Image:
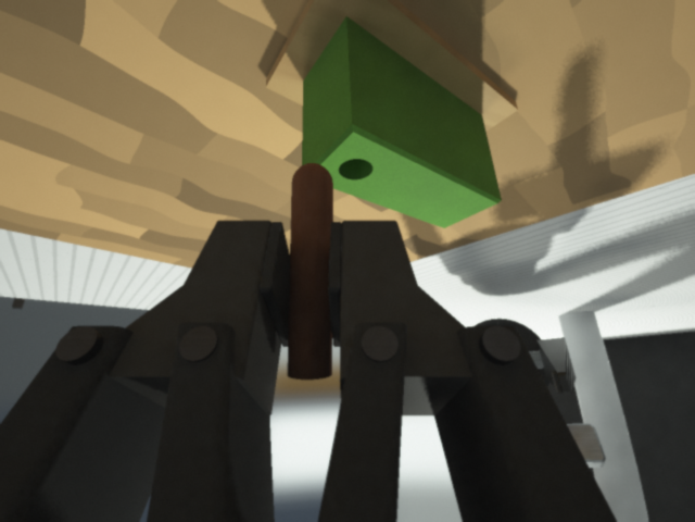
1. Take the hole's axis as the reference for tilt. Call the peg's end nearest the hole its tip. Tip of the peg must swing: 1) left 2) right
1

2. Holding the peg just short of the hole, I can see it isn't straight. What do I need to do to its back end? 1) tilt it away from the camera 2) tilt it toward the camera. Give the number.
2

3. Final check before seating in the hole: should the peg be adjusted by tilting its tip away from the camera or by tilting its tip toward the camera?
It should be adjusted by tilting its tip 13° away from the camera.

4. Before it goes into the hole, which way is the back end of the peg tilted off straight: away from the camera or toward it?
The back end is tilted 13° away from the camera.

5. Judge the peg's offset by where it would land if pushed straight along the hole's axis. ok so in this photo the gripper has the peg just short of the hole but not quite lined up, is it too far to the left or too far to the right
too far to the left

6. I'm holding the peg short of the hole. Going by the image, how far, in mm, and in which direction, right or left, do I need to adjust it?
10.0 mm, right

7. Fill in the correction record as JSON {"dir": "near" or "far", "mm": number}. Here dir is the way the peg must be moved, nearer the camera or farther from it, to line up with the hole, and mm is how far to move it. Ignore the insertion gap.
{"dir": "far", "mm": 15.7}
